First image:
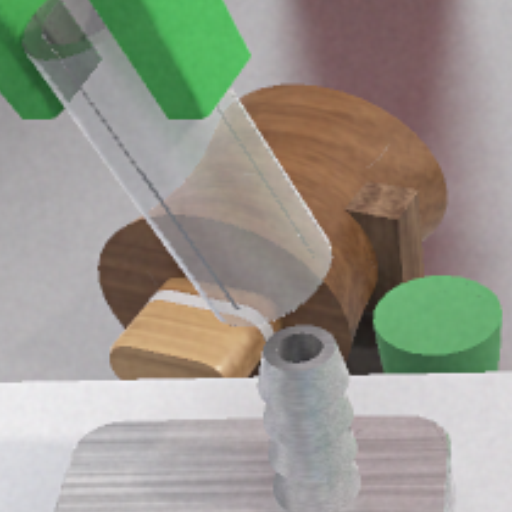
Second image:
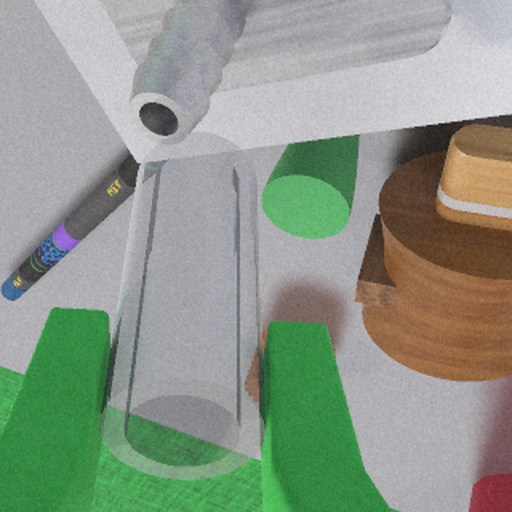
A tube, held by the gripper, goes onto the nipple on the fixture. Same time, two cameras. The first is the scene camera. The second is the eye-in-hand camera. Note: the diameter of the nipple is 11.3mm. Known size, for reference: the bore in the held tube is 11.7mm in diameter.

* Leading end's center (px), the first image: (272, 277)
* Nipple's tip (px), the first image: (299, 347)
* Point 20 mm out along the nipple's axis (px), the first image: (281, 212)
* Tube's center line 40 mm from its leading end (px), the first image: (104, 30)
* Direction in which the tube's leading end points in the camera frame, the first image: [0.38, 0.68, 0.63]
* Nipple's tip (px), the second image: (158, 119)
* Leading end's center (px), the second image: (197, 185)
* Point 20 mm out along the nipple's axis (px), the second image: (105, 231)
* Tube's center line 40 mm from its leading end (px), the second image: (183, 408)
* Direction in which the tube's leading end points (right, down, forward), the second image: [0.04, -0.75, 0.66]
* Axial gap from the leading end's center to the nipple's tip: 5 mm
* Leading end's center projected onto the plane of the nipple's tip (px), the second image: (207, 161)
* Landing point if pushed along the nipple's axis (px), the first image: (276, 307)

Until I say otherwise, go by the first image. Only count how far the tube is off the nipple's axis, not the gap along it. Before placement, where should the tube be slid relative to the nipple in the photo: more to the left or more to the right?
It should be slid more to the right.

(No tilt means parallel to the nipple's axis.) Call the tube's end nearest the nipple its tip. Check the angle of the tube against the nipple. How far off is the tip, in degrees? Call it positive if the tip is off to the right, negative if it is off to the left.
+21°

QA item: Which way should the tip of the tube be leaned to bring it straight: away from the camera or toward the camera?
The tip should be leaned 2° toward the camera.

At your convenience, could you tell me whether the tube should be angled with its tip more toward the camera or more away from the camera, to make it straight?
Toward

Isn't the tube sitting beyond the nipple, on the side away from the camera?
Yes

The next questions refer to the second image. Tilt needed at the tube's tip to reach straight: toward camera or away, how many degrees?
Toward, 19°

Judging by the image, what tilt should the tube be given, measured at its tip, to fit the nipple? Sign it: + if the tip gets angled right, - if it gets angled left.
10°

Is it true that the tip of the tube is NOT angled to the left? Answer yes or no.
no
